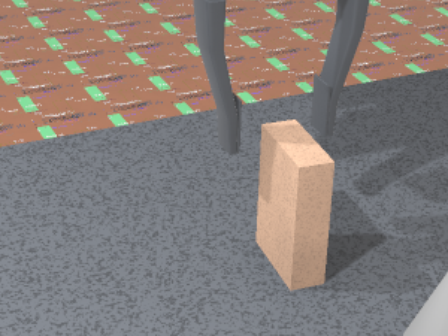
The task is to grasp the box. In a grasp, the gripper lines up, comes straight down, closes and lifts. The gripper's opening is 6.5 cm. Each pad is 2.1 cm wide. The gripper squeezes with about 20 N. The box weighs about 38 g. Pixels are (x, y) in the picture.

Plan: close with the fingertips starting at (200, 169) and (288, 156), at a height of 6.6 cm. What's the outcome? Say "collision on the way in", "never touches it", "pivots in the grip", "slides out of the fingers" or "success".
collision on the way in
